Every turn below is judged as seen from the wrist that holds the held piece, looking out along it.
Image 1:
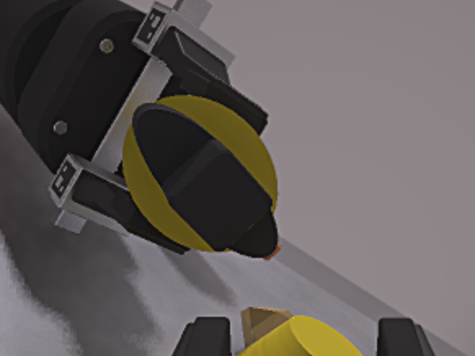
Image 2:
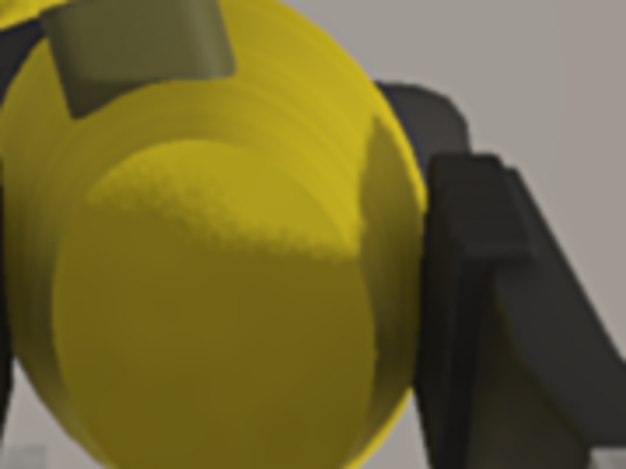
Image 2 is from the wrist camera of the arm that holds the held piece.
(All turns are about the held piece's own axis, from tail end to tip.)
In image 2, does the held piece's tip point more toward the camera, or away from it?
Away

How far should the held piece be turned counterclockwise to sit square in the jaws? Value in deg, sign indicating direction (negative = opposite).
-16
